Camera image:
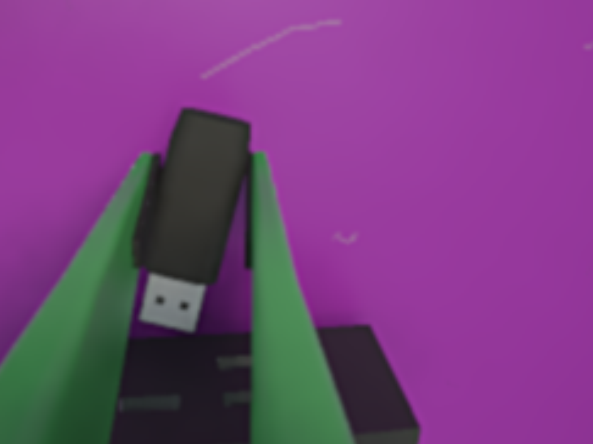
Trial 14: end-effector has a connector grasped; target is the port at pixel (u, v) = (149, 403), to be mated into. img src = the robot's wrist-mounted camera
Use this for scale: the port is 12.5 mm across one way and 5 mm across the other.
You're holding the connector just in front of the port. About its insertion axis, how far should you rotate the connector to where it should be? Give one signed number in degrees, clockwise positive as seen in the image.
-7°
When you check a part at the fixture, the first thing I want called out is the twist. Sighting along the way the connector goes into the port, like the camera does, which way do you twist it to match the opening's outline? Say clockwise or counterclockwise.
counterclockwise
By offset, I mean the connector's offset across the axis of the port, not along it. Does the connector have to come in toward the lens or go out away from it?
in
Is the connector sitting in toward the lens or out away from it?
out
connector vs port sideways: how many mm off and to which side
4.8 mm, right
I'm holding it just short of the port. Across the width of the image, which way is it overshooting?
To the right.
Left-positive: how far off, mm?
-4.8 mm
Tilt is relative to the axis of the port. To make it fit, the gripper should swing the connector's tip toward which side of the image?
Right
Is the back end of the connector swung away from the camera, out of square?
Yes
